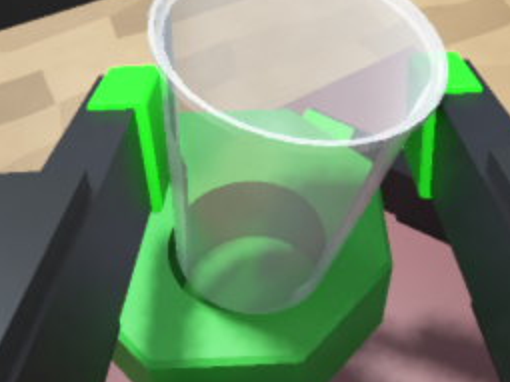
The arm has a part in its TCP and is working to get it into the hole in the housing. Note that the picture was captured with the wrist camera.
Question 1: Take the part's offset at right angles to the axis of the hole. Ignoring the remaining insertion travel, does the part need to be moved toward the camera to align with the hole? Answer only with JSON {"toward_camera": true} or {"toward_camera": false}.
{"toward_camera": false}
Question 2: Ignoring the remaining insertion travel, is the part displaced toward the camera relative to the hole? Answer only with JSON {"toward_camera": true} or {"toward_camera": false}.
{"toward_camera": true}
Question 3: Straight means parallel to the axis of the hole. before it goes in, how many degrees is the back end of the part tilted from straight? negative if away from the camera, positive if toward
+2.2°
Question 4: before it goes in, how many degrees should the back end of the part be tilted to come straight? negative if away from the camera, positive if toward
-2.2°
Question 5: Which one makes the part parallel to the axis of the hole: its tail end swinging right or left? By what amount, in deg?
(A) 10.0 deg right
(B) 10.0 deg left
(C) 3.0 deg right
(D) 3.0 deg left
B
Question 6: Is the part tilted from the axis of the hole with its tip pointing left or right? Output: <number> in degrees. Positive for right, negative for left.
-10.0
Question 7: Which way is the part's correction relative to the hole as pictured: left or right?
Left
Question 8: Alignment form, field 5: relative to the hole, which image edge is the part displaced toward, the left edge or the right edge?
Right edge
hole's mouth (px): [247, 241]
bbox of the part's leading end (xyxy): [176, 184, 328, 314]
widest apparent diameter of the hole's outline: 159 px
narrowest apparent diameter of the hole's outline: 130 px
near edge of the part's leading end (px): [259, 314]
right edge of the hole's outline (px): [325, 232]
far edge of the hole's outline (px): [242, 181]
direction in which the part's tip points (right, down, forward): [-0.19, 0.69, 0.70]
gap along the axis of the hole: 4.0 mm
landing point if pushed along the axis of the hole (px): [254, 252]
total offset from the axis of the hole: 4.1 mm
